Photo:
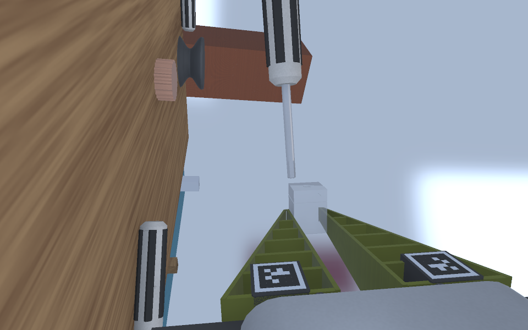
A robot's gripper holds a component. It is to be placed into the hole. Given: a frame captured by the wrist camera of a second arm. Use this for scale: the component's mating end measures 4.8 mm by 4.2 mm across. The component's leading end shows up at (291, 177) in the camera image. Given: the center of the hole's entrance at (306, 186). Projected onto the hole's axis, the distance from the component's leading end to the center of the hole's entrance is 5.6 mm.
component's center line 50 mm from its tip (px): (286, 88)
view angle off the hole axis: 75°
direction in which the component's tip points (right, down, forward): [0.08, 0.99, 0.13]
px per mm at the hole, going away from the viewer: 0.4
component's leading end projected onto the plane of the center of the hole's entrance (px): (291, 187)
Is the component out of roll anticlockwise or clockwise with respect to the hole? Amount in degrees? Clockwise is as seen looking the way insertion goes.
Can't tell exactly from this view: somewhere between 27° clockwise and 29° anticlockwise. A closer look or another angle would help.
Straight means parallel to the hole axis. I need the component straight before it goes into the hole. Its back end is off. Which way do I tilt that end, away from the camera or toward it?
Toward the camera.
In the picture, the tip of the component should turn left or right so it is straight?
left
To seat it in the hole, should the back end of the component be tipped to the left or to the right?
right
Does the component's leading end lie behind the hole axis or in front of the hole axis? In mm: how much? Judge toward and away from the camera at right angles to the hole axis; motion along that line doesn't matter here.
Hard to tell from this view: probably between 11 mm in front and 1 mm in front. I'd look again from closer, or from another side.
